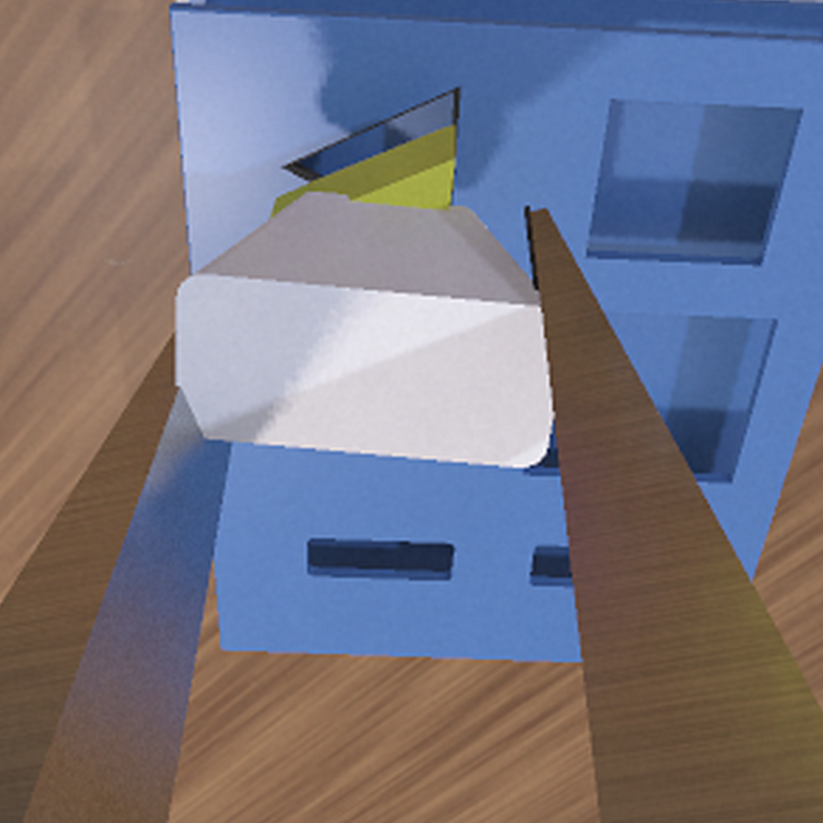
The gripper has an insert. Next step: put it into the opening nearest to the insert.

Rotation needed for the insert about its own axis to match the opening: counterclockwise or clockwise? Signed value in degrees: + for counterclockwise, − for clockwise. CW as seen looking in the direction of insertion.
3
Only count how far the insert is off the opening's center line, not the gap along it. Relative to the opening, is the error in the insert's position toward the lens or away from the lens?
Toward the lens
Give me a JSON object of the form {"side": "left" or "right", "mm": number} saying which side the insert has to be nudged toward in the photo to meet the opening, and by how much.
{"side": "right", "mm": 0.8}
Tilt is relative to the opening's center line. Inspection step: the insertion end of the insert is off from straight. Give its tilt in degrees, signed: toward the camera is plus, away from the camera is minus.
-7°
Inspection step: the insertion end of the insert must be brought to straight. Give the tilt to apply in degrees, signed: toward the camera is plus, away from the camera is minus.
7°
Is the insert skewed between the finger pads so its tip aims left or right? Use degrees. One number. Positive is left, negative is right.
1
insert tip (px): (390, 196)
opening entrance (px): (396, 172)
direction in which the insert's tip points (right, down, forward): [0.01, -0.43, 0.90]
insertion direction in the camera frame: [0.00, -0.53, 0.85]
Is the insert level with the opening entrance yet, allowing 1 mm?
no
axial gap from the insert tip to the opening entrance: 11.7 mm
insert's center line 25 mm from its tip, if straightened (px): (384, 284)
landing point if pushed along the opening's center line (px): (392, 161)
